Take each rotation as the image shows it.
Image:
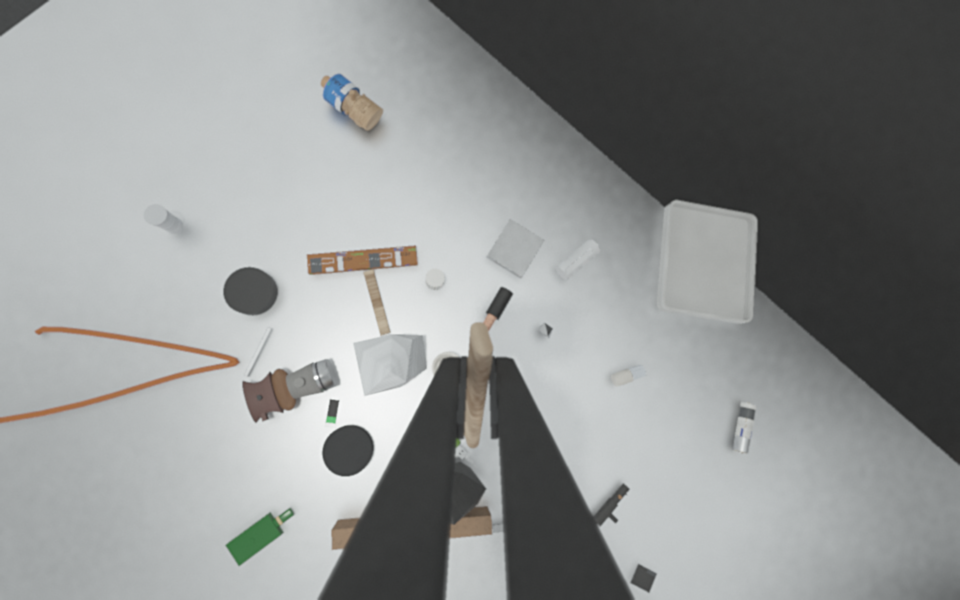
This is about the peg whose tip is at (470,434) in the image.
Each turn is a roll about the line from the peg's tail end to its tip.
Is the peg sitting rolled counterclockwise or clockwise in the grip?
Counterclockwise
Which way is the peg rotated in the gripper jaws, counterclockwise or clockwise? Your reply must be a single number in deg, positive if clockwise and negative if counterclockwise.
-14.5
